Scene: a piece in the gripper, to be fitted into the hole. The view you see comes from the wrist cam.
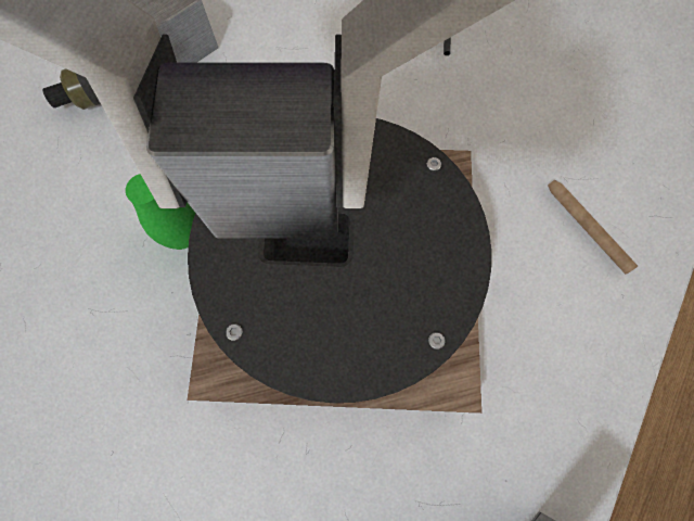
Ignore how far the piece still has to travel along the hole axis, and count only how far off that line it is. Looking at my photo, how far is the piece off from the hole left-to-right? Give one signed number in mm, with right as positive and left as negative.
-6.2 mm

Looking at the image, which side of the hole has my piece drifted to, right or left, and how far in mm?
Left, 6.2 mm

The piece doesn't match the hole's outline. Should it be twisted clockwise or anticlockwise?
clockwise

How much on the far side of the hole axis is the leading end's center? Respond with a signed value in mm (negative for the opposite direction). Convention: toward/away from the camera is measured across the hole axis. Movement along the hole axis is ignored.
-14.3

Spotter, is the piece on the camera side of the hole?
Yes
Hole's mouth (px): [306, 235]
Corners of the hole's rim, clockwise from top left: [266, 208], [350, 211], [347, 262], [261, 258]
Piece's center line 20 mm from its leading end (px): [263, 165]
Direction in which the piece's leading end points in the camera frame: [0.00, 0.29, 0.96]
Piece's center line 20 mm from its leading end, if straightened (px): [263, 165]
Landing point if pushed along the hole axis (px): [301, 272]
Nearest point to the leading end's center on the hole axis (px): [286, 150]
